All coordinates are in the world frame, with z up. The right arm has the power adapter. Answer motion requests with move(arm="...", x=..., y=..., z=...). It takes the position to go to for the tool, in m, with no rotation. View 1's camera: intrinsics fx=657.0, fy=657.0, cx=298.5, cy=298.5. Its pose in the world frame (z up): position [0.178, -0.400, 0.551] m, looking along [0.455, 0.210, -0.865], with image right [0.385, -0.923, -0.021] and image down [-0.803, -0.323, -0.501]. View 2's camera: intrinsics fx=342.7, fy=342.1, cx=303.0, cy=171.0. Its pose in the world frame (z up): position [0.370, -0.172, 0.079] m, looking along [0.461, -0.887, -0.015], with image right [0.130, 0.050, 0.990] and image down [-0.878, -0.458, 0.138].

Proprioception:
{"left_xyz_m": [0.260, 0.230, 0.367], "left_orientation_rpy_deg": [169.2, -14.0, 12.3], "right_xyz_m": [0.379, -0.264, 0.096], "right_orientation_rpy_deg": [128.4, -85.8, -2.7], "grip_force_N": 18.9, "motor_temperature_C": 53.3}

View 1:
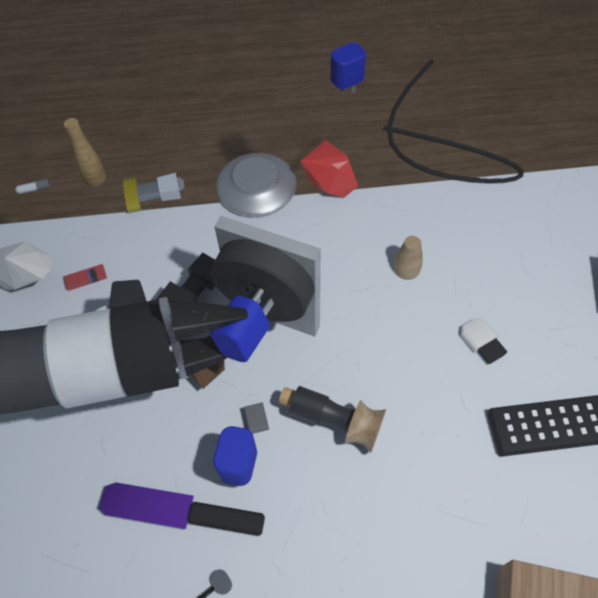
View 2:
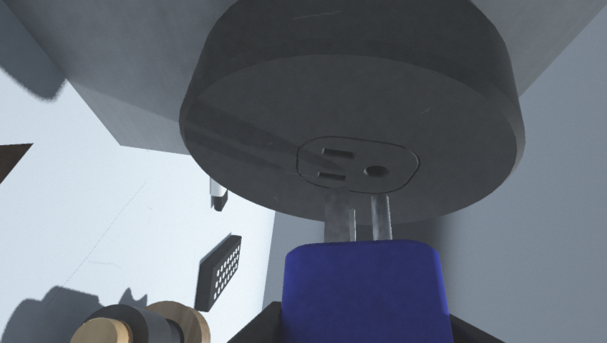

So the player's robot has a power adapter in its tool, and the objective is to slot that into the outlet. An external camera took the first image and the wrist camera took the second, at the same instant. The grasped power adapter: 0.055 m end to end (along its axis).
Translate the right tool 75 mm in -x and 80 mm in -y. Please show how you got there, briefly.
Now at [0.379, -0.264, 0.096]
Move by [-0.075, -0.080, 0.000]
x: 0.379 - 0.075 = 0.304
y: -0.264 - 0.080 = -0.344
z: 0.096 + 0.000 = 0.096
Answer: move(arm="right", x=0.304, y=-0.344, z=0.096)
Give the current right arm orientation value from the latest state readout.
[128.4, -85.8, -2.7]
